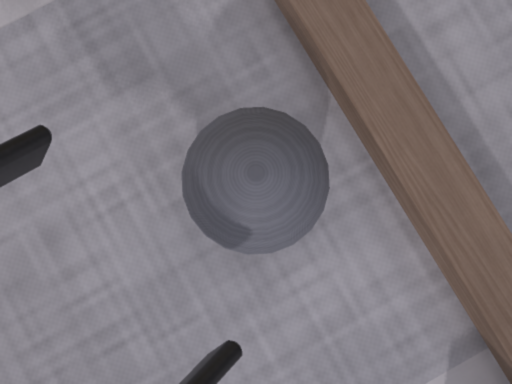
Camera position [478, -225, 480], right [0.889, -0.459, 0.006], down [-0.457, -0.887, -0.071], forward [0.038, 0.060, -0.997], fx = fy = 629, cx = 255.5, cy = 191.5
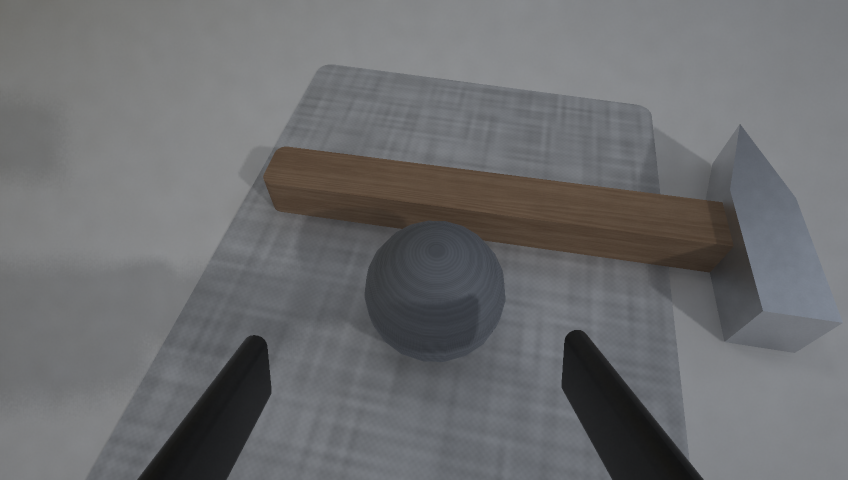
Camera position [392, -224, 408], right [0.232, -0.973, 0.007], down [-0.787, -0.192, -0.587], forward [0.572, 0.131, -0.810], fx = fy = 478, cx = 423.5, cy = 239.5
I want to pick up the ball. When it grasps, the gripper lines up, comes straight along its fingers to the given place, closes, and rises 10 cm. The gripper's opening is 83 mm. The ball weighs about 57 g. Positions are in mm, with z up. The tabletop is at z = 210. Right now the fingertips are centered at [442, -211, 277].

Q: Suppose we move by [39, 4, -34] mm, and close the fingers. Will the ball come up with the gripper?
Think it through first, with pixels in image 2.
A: Open fingertips: [324, 301] and [536, 298]
Their height above the table: 33 mm
Way in: clear.
The fingers overlap it by 20 mm from their tips.
Width at the pads: 52 mm
Once gripped, the pads press on it about 25° from head-on.
Weight: about 57 g
Center of mass: [434, 290]
The pads can hold that.
Answer: Yes

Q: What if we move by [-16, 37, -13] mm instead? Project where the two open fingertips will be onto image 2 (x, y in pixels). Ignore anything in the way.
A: [145, 404] and [424, 399]

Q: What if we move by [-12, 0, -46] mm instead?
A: [289, 447] and [527, 442]

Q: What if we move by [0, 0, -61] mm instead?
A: [311, 423] and [524, 419]
